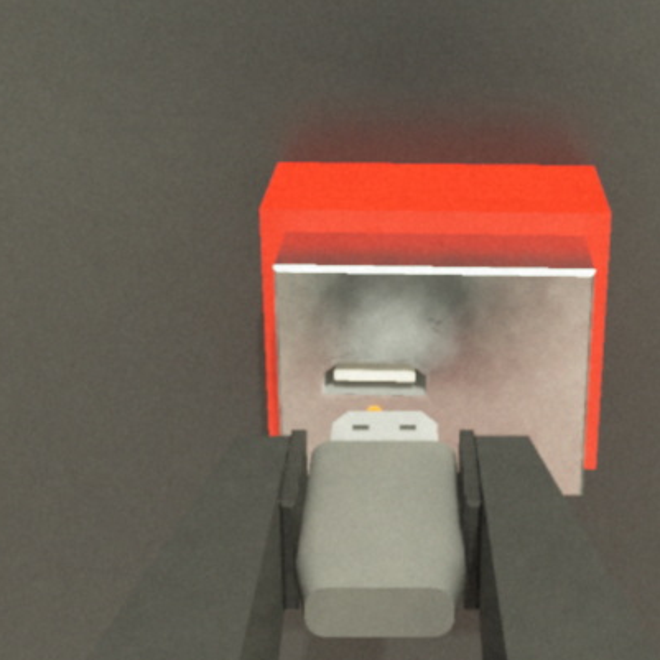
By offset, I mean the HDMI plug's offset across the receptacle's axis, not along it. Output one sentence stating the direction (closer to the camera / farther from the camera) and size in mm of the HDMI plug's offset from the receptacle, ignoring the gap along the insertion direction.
The HDMI plug is 2.5 mm farther from the camera.
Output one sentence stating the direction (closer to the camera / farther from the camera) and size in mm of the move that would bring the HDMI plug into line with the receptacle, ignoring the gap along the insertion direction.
Move it 2.5 mm closer to the camera.
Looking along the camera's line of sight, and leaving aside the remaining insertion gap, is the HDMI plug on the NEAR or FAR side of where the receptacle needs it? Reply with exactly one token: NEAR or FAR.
FAR
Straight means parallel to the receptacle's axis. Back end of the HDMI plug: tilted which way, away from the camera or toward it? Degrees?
Toward the camera, 2°
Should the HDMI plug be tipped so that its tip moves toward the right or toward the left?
Its tip should move toward the right.
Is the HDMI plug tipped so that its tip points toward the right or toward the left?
Its tip points toward the left.
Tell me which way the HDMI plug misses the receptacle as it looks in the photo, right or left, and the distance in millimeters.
Right, 2.1 millimeters
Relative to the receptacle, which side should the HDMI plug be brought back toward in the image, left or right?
Left
